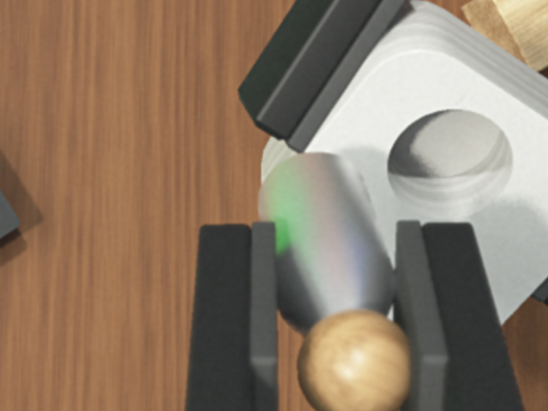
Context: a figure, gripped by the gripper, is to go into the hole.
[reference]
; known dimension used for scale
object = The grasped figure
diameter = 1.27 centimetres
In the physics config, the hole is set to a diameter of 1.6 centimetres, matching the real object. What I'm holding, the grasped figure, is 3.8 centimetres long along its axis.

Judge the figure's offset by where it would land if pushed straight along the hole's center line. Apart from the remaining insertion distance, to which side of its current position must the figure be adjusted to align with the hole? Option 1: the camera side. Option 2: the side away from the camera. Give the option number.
2
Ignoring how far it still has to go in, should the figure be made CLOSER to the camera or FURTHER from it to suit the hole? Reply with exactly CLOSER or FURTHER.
FURTHER
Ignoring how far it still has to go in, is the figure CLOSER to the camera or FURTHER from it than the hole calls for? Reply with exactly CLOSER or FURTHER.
CLOSER
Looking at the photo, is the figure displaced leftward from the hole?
Yes
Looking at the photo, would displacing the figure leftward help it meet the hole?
No
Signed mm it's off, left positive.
17.0 mm
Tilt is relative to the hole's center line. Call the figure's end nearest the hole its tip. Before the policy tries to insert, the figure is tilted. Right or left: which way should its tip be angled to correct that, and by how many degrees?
Right, 6 degrees
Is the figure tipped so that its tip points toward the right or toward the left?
Its tip points toward the left.
